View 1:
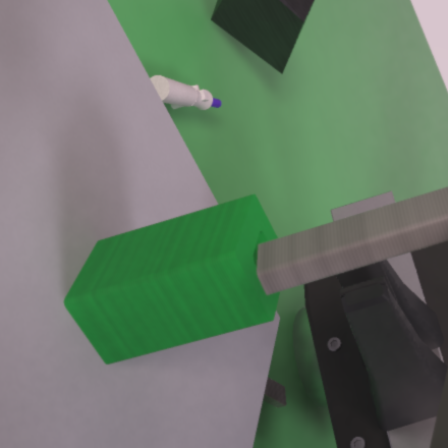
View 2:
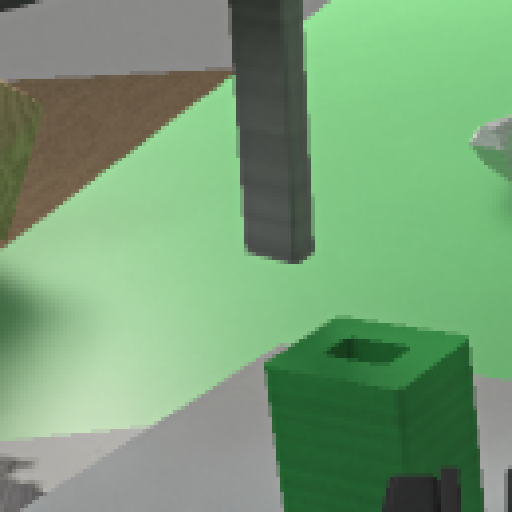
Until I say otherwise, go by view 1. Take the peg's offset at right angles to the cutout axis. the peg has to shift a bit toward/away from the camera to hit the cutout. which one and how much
away, 20 mm

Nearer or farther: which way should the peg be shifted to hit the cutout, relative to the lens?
Farther

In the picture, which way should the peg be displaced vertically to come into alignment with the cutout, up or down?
Up

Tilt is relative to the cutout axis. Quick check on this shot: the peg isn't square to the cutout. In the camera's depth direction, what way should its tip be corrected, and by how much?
Away from the camera, 8°

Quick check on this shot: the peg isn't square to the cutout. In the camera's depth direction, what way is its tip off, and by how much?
Toward the camera, 8°

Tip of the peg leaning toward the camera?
Yes
